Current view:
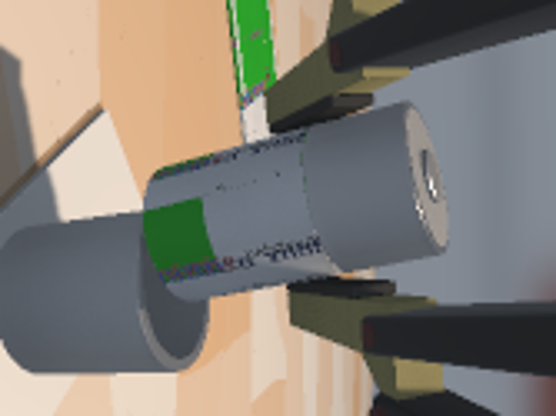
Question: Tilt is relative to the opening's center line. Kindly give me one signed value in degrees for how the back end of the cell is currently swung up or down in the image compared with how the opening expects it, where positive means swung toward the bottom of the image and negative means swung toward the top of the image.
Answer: -5°
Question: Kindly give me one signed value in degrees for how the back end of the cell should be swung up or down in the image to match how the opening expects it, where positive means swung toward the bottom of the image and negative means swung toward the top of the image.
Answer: +5°
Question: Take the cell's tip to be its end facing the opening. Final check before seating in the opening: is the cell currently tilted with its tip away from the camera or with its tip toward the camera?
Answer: It is tilted with its tip 5° away from the camera.
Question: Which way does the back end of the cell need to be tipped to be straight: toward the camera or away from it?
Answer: The back end needs to be tipped away from the camera.
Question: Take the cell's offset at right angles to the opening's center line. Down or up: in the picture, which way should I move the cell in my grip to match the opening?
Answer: down
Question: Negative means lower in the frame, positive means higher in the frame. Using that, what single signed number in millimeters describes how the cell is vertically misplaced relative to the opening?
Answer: +13.2 mm
